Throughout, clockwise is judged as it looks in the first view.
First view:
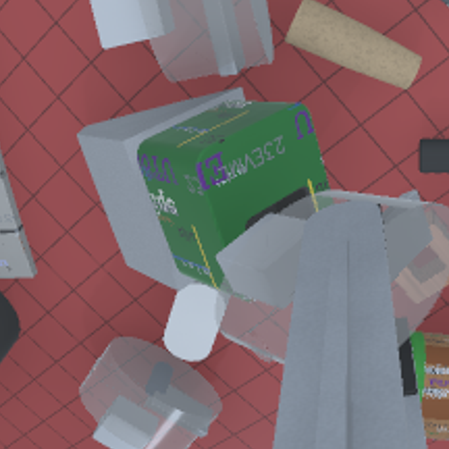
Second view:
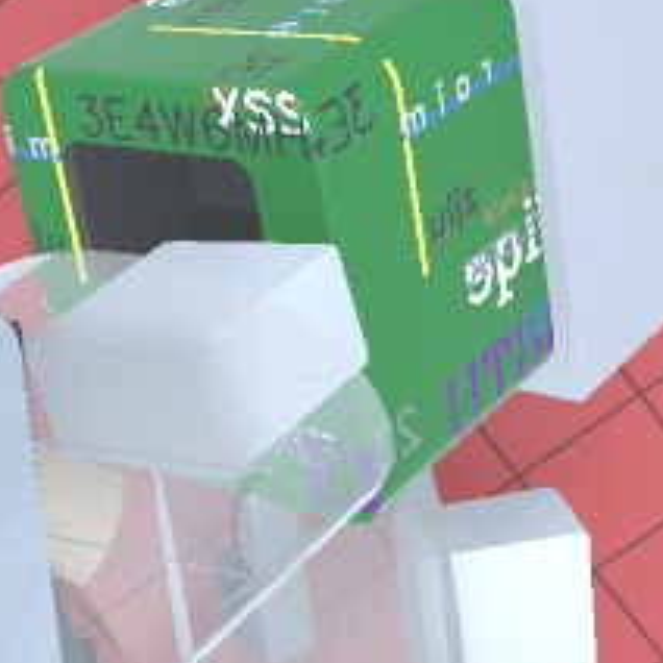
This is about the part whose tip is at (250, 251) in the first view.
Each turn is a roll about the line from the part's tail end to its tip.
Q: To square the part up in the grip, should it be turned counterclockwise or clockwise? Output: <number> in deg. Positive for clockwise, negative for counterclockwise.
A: 7
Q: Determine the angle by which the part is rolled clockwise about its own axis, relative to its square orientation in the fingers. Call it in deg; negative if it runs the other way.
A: -7
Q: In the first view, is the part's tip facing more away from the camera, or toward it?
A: away
